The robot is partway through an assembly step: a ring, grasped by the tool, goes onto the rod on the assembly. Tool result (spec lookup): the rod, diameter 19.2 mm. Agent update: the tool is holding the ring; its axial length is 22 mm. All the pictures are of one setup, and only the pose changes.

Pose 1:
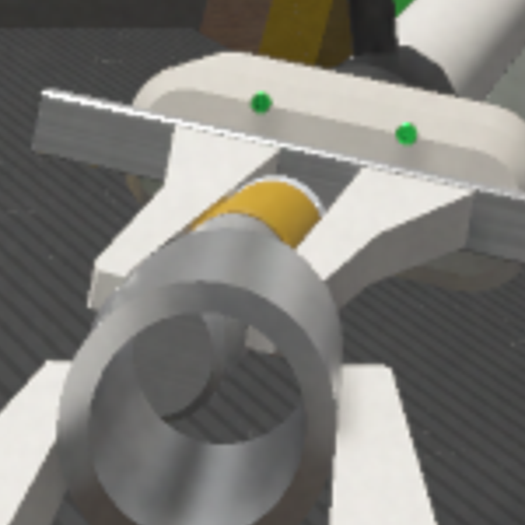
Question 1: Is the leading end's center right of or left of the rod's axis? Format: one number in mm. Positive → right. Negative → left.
16

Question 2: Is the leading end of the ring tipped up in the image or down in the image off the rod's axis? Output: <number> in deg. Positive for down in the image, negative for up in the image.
0

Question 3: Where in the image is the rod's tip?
(153, 352)

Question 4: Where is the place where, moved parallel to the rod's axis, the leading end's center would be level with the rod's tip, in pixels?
(269, 296)

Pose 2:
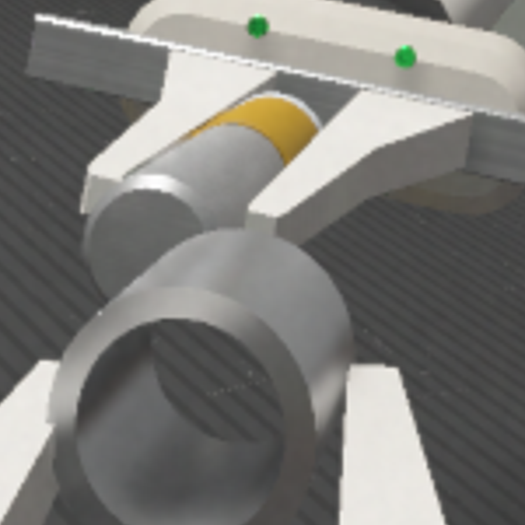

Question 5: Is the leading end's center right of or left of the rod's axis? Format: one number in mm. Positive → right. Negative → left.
17

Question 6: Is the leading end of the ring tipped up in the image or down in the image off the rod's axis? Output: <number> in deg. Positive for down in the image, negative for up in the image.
0

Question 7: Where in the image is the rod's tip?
(147, 251)

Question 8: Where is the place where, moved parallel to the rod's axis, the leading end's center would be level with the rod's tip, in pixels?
(273, 302)
